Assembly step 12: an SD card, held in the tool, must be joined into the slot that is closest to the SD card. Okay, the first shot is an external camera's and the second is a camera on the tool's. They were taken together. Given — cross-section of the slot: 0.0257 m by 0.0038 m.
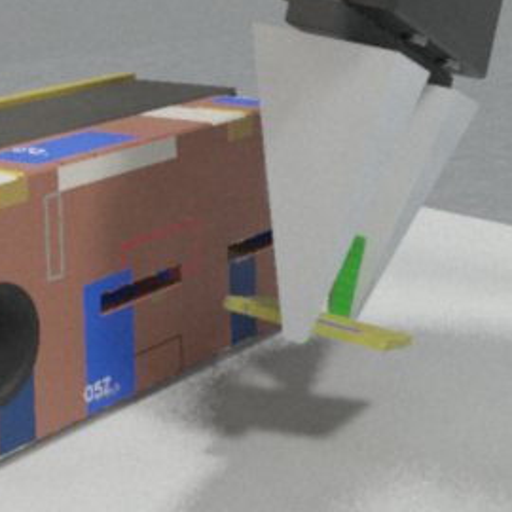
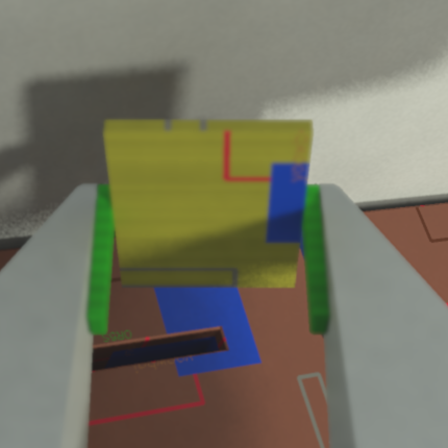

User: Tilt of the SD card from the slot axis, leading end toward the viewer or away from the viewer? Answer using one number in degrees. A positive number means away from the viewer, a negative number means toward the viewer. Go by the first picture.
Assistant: -17

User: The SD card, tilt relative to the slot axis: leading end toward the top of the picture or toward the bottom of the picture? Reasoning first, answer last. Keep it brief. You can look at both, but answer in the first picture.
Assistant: Leading end at x=243, y=301
30 mm back along its center line: x=388, y=340
If it were straight, that would be at x=374, y=325
The difference has a component of 12.9 px toward the bottom of the picture
At about 5.47 px/mm, that's 12.9 / 5.47 = 2.4 mm
Its back end leans asin(2.4 / 30) = 5° that way, so its leading end points toward the top of the picture
Answer: Up

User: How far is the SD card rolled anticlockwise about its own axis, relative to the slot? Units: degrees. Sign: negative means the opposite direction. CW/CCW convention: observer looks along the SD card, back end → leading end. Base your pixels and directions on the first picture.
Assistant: -17

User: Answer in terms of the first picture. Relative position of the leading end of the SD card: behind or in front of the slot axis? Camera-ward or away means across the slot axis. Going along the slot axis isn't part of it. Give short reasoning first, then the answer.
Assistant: The first picture: leading end at x=243, y=301, slot at x=143, y=288
The second picture: leading end at x=208, y=282, slot at x=151, y=349
Let g be the gap along the axis, d the offset away from the first picture's camera, and s the offset downward in the first picture
s ≈ -1.1 mm
In the first picture it looks 19.8 mm out along the axis: 0.78 g + 0.62 d = 19.8
In the second picture it looks 1.9 mm across the axis (right is positive): -0.92 d - 0.38 s = 1.9
Solving: g = 26.7 mm, d = -1.6 mm
Answer: In front
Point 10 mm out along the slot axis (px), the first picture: x=181, y=295
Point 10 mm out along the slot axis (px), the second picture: x=167, y=323
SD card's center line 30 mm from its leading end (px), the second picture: x=208, y=136
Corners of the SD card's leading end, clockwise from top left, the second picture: x=123, y=276, x=293, y=276, x=294, y=288, x=122, y=288
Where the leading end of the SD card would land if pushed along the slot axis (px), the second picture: x=160, y=357
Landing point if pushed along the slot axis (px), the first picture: x=139, y=282
